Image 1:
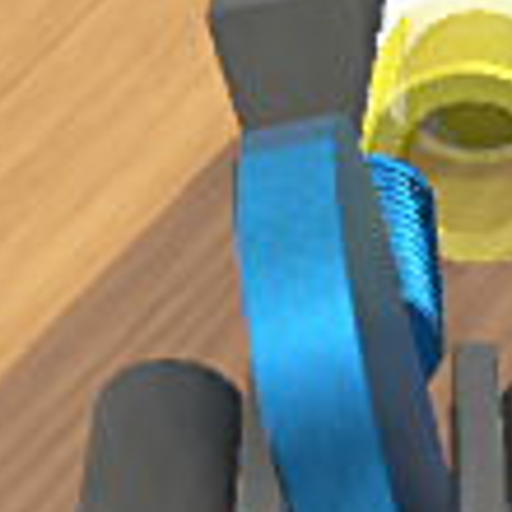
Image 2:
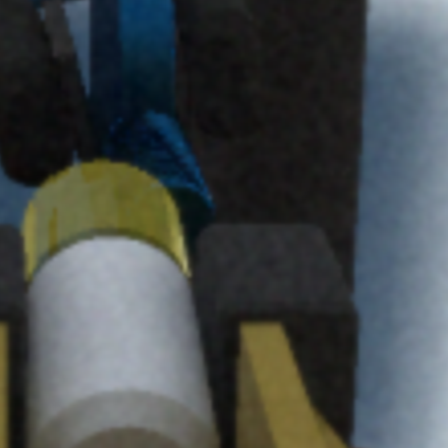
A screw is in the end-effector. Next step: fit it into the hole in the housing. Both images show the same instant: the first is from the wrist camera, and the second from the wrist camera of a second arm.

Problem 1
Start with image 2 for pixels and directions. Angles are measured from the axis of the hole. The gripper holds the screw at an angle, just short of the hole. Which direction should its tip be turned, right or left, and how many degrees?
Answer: Left, 4 degrees
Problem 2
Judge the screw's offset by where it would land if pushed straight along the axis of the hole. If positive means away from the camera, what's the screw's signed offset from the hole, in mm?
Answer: +1.4 mm
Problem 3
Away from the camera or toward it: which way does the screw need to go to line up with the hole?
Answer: toward
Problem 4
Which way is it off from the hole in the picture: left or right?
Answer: Right
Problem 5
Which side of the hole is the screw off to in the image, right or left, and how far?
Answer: Right, 5.9 mm
